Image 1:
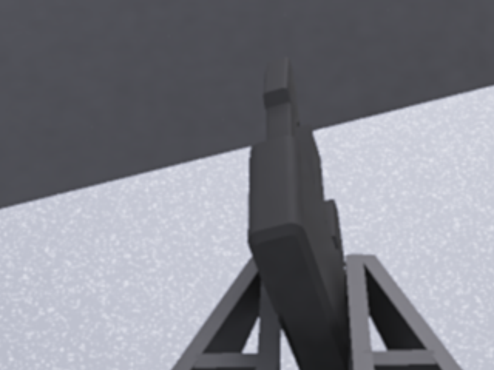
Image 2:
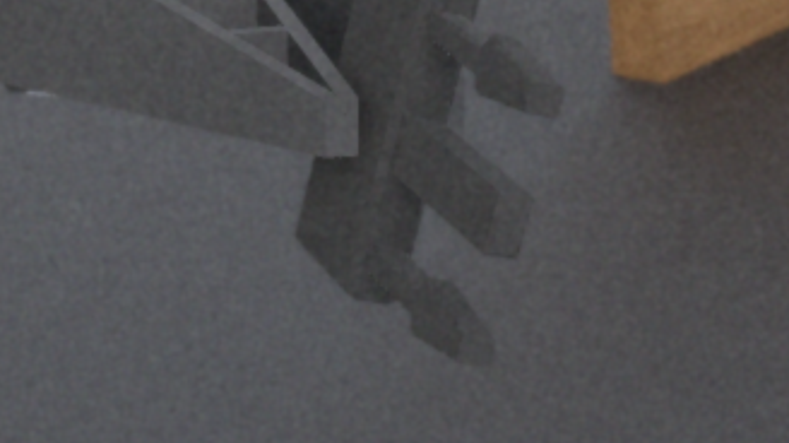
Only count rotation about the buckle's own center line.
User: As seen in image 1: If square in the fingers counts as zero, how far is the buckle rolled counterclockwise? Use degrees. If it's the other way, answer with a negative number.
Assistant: 14.9

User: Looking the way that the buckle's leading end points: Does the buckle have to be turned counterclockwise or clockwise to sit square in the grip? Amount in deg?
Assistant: 14.9 degrees clockwise

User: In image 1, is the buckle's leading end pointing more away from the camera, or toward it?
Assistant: away

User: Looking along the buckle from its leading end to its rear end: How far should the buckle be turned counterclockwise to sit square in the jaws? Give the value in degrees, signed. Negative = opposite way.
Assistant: 14.9

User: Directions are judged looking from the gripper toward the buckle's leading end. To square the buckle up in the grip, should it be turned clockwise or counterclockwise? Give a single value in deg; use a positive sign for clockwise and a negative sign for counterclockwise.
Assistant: 14.9
